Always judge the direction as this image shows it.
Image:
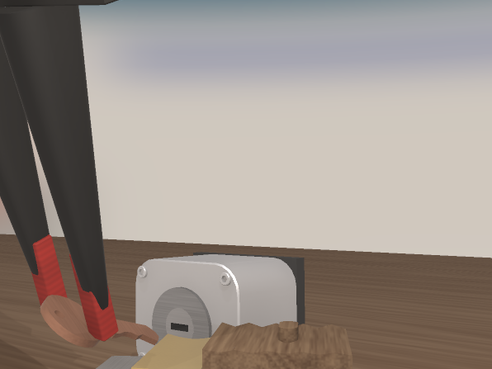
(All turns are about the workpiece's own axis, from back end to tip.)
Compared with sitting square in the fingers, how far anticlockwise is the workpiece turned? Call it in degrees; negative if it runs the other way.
-27
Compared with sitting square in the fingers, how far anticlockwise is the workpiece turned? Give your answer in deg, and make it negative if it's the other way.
-27
